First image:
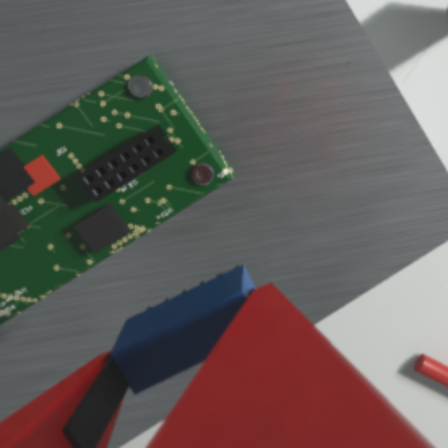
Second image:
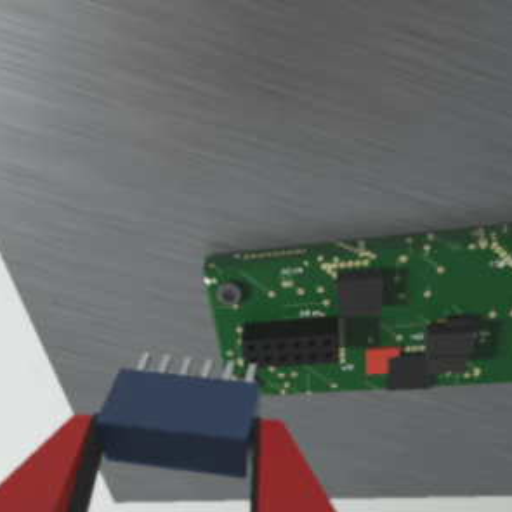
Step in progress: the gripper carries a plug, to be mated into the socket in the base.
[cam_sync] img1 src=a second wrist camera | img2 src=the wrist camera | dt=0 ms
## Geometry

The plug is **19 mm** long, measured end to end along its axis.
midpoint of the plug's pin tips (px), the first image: (199, 296)
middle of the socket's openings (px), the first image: (123, 165)
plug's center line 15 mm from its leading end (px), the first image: (191, 331)
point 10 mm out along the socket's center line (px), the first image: (111, 174)
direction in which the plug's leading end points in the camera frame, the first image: [-0.19, -0.16, 0.97]
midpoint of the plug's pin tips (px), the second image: (199, 369)
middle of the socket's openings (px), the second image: (290, 352)
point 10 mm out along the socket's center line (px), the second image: (287, 379)
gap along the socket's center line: 40 mm
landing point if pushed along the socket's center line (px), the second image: (227, 246)
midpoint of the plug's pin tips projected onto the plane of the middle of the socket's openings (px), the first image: (222, 230)

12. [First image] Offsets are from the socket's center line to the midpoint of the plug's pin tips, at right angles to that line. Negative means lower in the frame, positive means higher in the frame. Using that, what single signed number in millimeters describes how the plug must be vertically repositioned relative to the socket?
+17 mm

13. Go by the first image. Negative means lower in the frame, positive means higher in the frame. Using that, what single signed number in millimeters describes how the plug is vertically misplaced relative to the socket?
-17 mm

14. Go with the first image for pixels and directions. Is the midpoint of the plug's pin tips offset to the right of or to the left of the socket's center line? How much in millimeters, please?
right, 23 mm

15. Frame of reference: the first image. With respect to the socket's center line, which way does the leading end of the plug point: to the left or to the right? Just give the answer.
left

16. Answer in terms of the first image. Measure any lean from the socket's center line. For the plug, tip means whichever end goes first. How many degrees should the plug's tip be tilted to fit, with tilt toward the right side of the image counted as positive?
3.8°

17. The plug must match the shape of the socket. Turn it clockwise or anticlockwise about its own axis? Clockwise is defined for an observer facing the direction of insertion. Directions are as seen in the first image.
anticlockwise

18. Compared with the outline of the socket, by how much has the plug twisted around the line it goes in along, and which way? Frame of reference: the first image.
Clockwise, 8.6°.

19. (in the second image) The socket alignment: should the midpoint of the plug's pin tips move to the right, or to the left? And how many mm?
right, 17 mm

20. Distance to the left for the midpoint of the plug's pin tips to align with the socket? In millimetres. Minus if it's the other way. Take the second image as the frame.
-17
